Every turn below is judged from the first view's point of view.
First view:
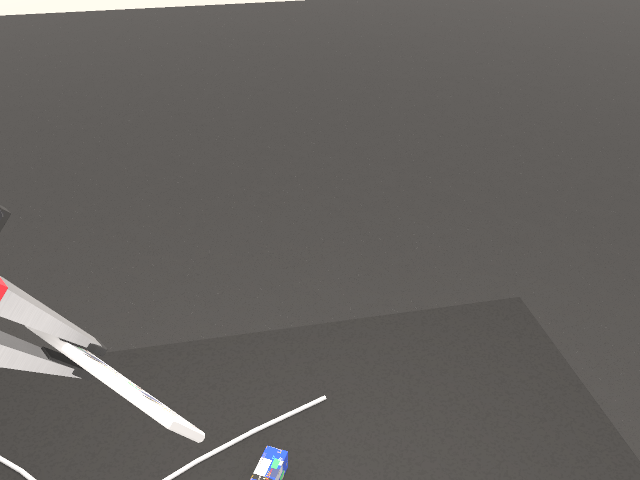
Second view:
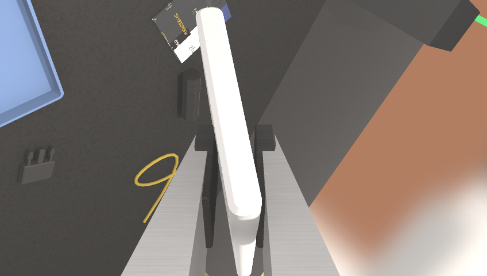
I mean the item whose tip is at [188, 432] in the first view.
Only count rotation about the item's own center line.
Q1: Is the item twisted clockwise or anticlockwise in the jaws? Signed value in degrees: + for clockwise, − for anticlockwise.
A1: +10

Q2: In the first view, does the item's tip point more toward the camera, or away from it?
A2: Toward

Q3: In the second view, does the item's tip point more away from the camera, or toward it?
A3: Away
